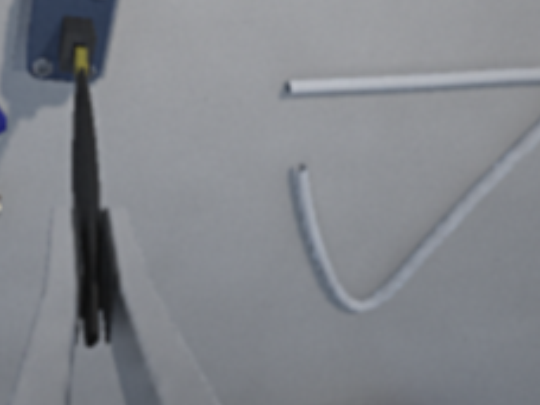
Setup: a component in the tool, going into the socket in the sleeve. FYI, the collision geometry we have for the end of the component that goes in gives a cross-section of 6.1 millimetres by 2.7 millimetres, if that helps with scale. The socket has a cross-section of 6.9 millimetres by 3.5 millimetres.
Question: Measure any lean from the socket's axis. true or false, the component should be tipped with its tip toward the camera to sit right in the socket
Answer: false
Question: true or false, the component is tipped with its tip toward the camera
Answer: true
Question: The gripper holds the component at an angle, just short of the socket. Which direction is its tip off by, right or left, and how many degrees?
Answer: Right, 5 degrees
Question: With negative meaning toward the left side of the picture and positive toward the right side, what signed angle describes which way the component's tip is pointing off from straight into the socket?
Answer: +5°
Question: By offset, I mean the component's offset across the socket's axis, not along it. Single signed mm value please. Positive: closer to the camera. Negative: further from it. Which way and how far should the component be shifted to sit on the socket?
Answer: -1.5
